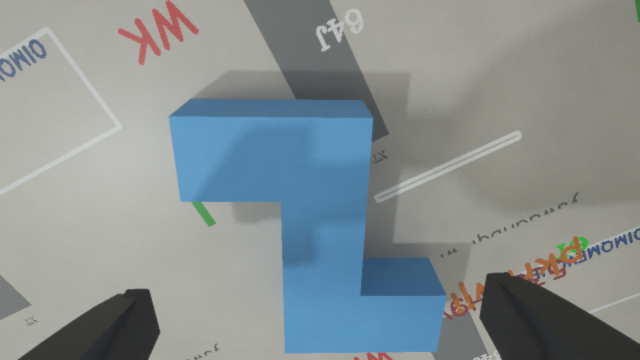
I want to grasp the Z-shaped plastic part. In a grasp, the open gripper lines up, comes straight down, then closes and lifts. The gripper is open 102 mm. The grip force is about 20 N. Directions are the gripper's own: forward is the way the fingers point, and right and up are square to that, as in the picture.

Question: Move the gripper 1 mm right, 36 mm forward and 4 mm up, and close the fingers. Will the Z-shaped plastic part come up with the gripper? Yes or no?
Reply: Yes

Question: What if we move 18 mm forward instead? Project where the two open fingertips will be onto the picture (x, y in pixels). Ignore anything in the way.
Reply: [173, 275] and [461, 262]
